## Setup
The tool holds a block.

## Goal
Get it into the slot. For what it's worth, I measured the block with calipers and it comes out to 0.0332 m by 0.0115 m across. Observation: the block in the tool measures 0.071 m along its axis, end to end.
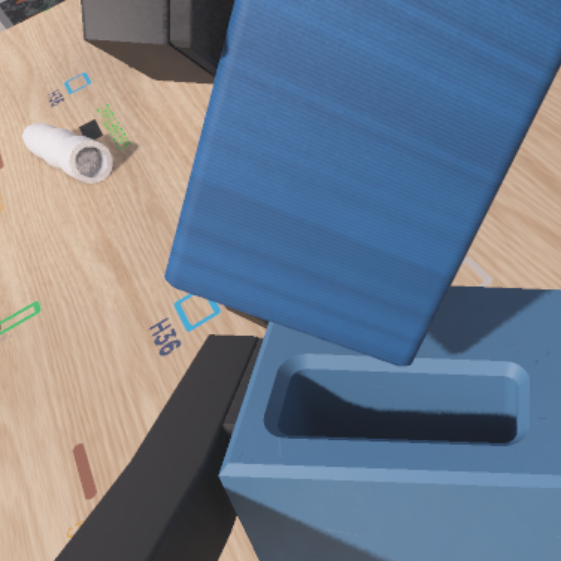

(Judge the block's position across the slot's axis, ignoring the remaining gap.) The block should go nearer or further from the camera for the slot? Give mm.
Nearer, 9.3 mm.
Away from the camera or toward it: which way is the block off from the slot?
away
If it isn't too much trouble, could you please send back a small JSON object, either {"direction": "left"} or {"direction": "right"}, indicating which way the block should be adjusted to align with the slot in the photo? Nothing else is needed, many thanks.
{"direction": "right"}
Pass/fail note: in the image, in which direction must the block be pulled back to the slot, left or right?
Right
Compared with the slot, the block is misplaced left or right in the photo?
Left
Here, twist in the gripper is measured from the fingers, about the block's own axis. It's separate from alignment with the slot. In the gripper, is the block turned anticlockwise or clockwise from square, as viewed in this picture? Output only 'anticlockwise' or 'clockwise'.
anticlockwise
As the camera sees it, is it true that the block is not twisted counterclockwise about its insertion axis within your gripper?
No
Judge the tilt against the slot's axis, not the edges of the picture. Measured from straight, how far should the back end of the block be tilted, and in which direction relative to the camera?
7°, toward the camera
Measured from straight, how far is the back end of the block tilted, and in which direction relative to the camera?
7°, away from the camera
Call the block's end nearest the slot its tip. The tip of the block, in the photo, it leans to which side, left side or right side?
left
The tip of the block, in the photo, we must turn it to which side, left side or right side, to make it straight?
right
